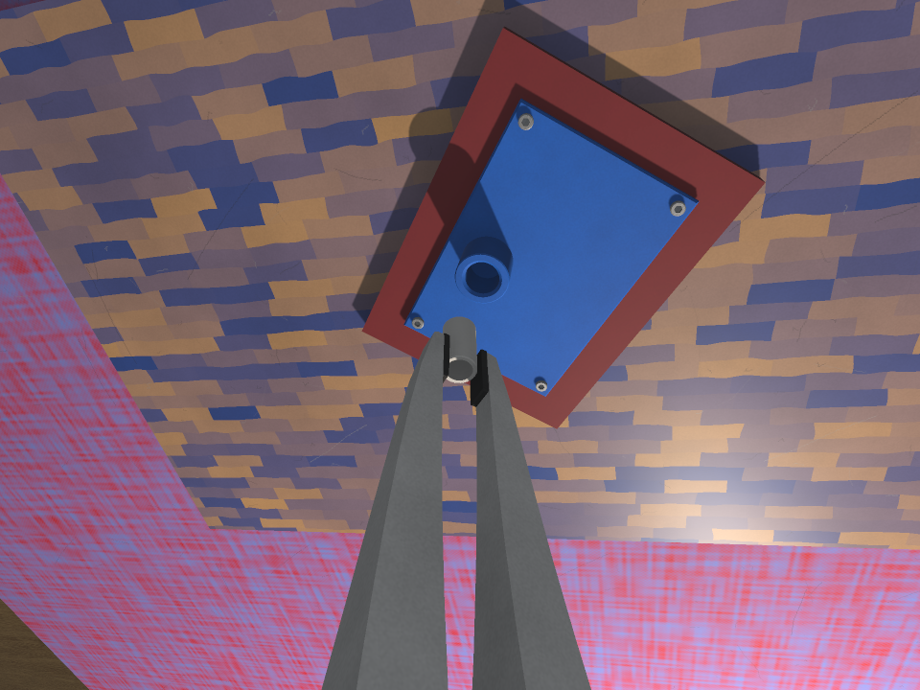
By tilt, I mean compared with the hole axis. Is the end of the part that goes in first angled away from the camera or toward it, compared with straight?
toward
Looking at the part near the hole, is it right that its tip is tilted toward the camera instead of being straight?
Yes
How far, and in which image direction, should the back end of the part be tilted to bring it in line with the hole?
10° to the left
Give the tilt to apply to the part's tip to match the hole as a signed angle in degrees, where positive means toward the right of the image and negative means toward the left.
+10°
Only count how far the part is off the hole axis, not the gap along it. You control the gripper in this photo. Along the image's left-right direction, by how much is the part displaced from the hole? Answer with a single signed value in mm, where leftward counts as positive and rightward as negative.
+2.3 mm
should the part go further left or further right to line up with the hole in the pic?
further right
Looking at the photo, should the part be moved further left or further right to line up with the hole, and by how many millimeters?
Further right, 2.3 mm
